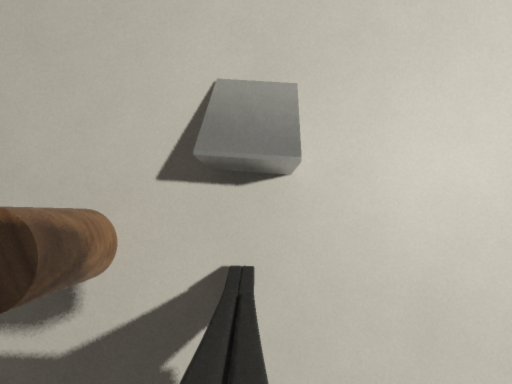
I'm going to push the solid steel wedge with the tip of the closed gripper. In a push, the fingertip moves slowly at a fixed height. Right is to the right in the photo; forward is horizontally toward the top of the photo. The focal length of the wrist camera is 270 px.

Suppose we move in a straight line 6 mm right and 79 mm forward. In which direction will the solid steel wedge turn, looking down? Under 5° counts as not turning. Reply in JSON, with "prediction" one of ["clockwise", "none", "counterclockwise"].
{"prediction": "none"}
